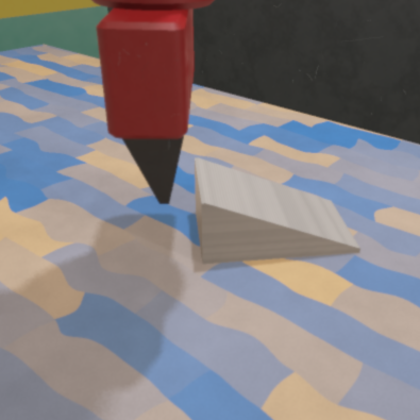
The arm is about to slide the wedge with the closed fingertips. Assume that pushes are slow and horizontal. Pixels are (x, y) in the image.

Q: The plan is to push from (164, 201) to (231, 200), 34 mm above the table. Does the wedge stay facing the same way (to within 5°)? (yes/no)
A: no
